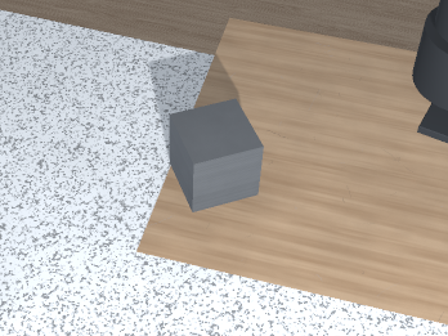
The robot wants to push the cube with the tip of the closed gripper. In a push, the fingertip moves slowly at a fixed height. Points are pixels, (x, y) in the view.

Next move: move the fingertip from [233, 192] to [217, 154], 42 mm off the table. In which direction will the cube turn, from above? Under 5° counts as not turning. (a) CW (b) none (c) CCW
b
